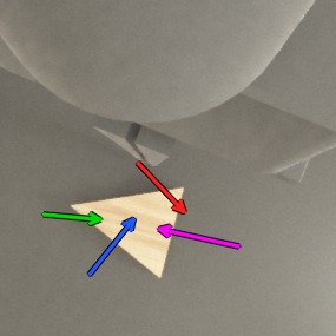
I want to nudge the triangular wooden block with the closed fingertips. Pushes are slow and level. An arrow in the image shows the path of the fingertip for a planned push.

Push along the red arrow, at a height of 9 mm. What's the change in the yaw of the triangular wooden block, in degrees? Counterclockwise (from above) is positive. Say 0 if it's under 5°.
-27
